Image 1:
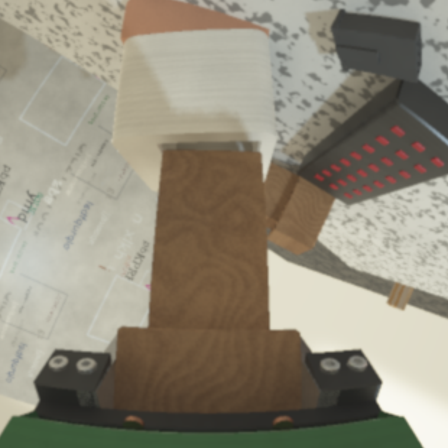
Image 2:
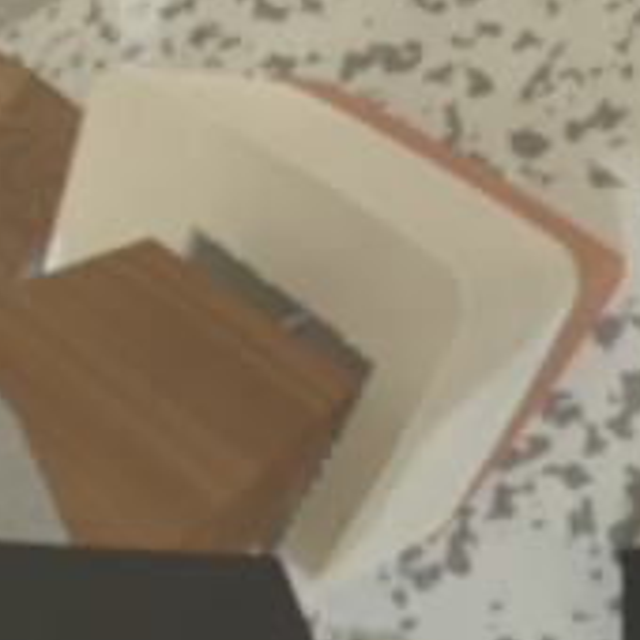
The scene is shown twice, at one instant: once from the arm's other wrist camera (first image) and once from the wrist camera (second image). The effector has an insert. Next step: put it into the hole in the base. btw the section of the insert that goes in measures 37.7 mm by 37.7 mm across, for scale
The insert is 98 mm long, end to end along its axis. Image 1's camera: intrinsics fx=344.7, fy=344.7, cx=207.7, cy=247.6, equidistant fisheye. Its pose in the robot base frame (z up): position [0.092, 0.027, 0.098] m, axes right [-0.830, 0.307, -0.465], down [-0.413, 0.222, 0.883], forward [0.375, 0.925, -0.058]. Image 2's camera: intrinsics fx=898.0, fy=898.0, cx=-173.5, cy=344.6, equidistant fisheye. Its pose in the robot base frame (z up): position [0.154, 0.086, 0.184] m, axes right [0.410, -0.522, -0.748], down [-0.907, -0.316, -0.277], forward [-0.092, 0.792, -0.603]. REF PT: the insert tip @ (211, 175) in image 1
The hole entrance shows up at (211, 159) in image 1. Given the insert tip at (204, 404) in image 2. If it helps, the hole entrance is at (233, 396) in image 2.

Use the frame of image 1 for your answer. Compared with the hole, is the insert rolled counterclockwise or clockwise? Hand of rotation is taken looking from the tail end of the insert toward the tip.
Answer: clockwise
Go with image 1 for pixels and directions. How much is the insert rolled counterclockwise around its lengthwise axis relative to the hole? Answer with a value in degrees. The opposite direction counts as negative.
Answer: -4
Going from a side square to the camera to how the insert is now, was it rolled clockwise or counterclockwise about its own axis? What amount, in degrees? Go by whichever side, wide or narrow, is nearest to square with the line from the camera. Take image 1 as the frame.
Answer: 0°
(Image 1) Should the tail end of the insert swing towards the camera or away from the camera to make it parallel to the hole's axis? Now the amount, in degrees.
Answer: 15° away
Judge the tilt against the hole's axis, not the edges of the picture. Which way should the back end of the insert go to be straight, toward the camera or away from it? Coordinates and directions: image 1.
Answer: Away from the camera, by 15°.
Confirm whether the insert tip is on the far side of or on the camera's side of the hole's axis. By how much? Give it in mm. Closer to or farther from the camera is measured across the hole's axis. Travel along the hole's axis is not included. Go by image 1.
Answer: 0 mm
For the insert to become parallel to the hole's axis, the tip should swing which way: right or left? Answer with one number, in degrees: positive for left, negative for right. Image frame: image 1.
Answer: 1
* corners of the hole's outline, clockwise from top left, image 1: (159, 144), (258, 142), (253, 173), (175, 174)
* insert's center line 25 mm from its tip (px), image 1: (210, 228)
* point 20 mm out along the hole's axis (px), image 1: (211, 204)
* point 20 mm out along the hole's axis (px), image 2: (143, 418)
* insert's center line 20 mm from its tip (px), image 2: (134, 450)
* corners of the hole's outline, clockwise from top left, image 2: (194, 230), (371, 365), (263, 563), (125, 419)
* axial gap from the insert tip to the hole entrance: 7 mm
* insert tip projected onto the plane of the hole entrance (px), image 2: (234, 397)
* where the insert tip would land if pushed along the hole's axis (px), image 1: (211, 159)
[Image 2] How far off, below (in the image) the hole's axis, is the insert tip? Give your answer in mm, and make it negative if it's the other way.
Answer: 0
